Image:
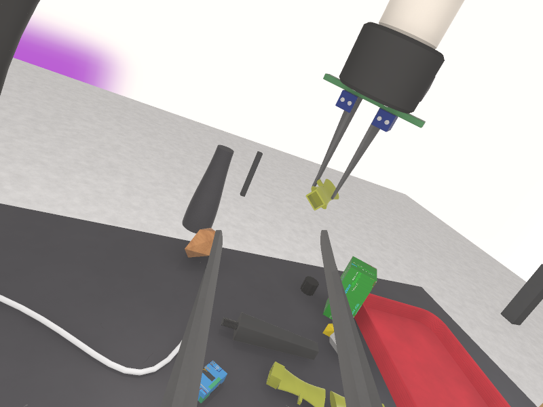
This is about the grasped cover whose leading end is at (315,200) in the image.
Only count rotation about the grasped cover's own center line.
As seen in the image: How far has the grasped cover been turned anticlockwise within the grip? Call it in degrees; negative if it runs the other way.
-29

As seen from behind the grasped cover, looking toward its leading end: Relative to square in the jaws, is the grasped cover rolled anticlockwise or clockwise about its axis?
Anticlockwise

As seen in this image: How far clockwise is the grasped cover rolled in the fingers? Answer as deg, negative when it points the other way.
29

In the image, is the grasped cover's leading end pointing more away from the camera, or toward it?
Toward
